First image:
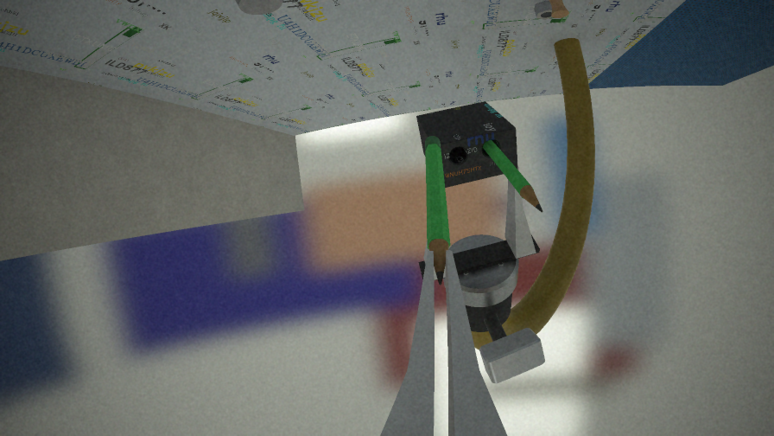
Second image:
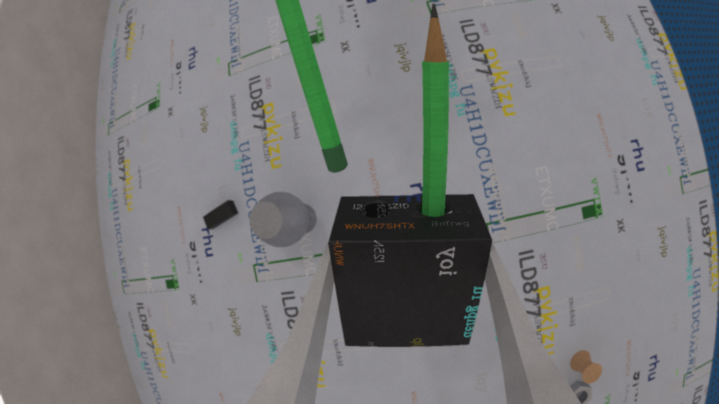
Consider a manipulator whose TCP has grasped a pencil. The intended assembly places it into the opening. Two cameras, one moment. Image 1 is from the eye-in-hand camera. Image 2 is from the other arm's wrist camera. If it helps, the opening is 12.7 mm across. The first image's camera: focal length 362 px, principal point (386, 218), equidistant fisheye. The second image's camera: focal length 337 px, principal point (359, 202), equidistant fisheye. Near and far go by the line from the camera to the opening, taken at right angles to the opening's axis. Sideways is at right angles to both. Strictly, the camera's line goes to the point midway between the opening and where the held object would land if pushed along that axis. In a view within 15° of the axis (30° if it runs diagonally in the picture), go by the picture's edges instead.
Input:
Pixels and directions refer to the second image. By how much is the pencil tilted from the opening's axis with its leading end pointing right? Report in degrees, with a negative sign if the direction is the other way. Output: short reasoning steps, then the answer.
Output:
Leading end at (338, 168)
50 mm back along its center line: (306, 64)
If it were straight, that would be at (327, 60)
The difference has a component of 21.5 px left
At about 2.38 px/mm, that's 21.5 / 2.38 = 9.0 mm
Its rear end leans asin(9.0 / 50) = 10° that way, so its leading end points right
=> 10
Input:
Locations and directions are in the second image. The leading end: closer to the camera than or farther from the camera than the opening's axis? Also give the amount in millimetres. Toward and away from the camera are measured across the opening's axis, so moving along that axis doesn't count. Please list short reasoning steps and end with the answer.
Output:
The second image: leading end at (338, 168), opening at (376, 208)
The first image: leading end at (432, 141), opening at (458, 155)
Let g be the gap along the axis, d the offset away from the second image's camera, and s the offset to the right in the second image
s ≈ -15.1 mm
In the second image it looks 19.4 mm out along the axis: 0.86 g + 0.51 d + 0.03 s = 19.4
In the first image it looks -16.5 mm out along the axis: 0.49 g - 0.84 d + 0.22 s = -16.5
Solving: g = 10.2 mm, d = 21.7 mm
=> farther, 21.7 mm
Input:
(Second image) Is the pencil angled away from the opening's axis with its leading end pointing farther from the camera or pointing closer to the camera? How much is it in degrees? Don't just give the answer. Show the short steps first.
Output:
If it were straight, the pencil would be seen about 67° from end-on
It's seen about 69° from end-on
Its rear end leans 69 - 67 = 2° farther from the camera, so its leading end points closer to the camera
=> closer, 2 degrees
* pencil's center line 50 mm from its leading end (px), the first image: (435, 182)
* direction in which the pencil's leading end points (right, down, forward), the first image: [0.08, -0.60, 0.80]
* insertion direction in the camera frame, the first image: [-0.10, -0.56, 0.82]
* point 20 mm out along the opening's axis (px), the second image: (373, 165)
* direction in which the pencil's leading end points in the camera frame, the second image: [0.25, 0.85, 0.47]
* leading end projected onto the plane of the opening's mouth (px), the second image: (340, 188)
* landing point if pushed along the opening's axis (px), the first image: (429, 136)
